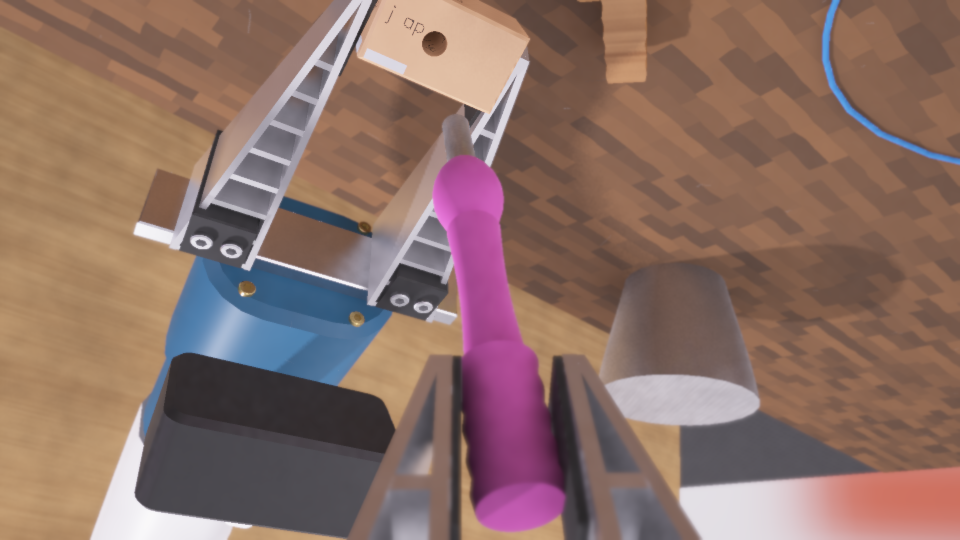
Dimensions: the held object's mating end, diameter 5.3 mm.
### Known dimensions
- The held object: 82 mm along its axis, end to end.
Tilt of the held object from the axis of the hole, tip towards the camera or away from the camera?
Towards
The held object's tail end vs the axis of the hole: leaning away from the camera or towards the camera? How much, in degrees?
Away, 5°
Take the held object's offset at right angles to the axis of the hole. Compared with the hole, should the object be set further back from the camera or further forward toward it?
Further forward
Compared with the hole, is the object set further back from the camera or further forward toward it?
Further back
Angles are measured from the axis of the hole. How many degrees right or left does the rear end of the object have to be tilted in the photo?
5° right.
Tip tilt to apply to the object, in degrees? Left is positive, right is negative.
+5°
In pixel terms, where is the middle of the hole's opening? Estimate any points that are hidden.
(434, 44)
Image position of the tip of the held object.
(455, 125)
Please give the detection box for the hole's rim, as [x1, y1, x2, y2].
[421, 31, 447, 56]
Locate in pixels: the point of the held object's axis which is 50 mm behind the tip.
(486, 305)
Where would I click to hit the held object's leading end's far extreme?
(459, 136)
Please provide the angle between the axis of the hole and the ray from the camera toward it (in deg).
20°
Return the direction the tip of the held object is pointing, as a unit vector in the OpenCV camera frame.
[-0.12, -0.66, 0.74]
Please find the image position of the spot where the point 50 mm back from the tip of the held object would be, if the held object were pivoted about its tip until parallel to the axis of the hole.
(509, 274)
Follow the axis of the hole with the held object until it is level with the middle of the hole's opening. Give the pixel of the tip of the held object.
(435, 71)
